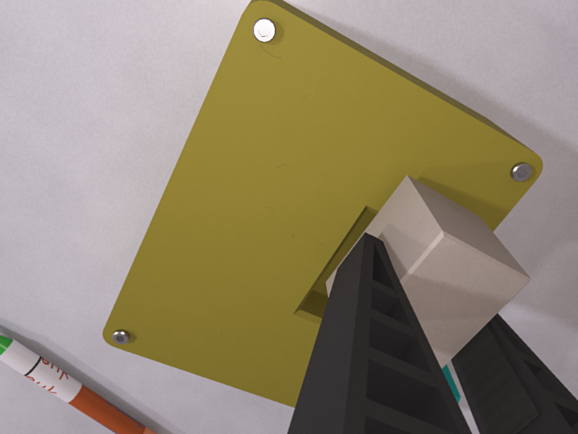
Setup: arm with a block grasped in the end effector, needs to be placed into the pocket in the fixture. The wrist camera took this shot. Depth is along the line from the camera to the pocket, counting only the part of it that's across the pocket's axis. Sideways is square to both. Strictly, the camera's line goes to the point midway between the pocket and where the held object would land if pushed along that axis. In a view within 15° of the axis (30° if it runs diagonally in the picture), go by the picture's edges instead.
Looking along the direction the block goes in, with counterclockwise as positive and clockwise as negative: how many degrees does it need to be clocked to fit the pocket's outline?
3°
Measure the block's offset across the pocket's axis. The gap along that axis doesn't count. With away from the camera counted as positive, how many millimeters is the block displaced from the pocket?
-9 mm
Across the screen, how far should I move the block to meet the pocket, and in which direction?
11 mm to the left
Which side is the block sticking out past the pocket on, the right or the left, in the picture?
right
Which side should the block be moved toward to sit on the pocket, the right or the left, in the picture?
left
